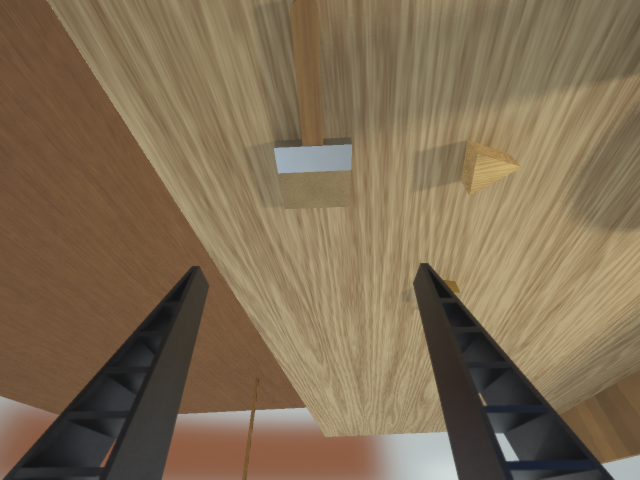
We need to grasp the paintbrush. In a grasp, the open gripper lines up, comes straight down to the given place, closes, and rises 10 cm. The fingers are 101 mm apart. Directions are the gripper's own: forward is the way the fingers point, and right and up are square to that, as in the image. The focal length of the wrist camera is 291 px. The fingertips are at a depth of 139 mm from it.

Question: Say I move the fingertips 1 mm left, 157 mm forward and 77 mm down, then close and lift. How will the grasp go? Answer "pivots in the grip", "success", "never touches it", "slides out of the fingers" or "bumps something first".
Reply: success
